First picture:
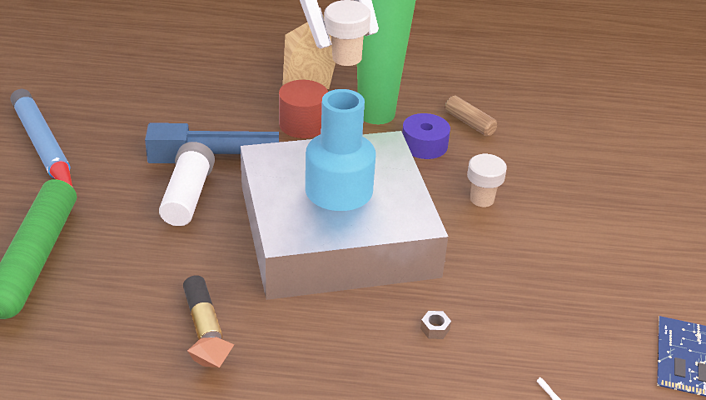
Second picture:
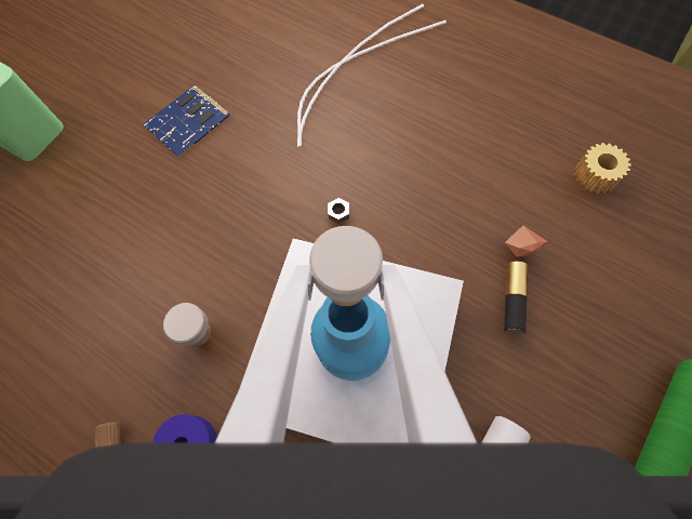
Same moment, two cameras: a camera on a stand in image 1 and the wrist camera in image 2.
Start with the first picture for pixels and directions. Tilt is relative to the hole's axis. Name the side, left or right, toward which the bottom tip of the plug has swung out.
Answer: right
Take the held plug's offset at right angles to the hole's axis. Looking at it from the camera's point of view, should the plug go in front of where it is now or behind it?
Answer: behind
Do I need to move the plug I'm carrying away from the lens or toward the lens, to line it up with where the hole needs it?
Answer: I need to move it away from the lens.
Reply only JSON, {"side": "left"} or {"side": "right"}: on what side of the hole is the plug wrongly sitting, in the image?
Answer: {"side": "right"}
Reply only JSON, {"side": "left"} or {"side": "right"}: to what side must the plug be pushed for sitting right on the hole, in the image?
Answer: {"side": "left"}
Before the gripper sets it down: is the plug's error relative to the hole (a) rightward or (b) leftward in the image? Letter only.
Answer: a
